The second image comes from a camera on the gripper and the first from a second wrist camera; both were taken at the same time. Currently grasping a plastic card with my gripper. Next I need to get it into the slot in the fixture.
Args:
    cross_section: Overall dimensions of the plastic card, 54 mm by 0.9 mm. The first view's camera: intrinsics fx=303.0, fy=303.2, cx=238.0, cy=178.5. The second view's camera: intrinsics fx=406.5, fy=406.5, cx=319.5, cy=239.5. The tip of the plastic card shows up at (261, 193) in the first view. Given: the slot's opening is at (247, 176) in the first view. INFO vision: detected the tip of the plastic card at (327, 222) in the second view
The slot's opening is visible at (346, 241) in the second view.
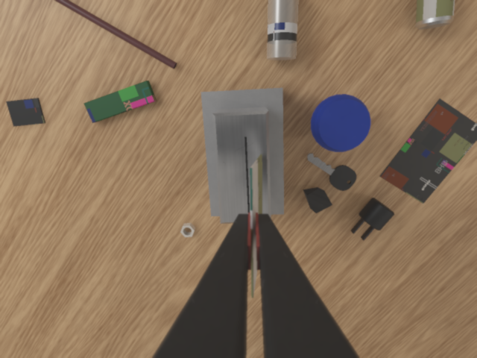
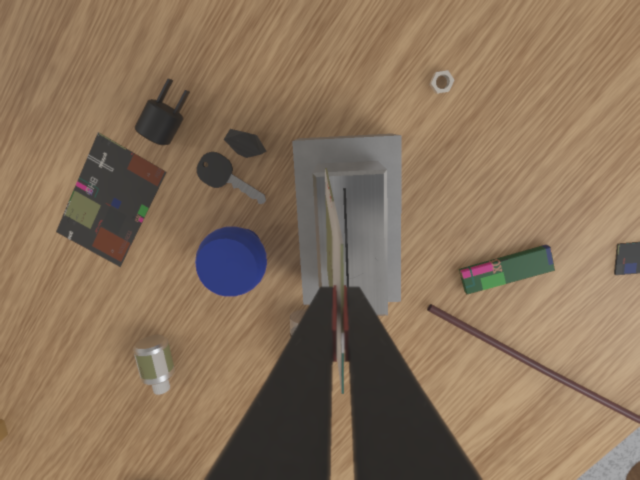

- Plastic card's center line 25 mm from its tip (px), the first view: (259, 201)
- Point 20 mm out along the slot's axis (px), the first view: (246, 185)
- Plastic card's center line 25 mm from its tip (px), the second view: (330, 242)
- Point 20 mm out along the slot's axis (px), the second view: (347, 253)
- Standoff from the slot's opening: 3.8 mm
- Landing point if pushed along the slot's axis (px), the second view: (327, 220)
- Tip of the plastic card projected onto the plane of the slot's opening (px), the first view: (261, 192)
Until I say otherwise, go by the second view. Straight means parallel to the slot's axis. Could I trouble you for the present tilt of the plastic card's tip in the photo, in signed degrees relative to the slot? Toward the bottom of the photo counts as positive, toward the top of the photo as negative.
-8°
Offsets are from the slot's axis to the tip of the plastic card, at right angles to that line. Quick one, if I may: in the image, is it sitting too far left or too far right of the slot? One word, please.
left
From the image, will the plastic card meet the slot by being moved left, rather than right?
No
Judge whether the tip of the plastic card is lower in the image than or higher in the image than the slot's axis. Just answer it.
Higher
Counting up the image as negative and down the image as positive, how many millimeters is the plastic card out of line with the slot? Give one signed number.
-11.0 mm
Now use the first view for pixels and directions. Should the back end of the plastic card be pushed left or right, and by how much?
Right, 4°
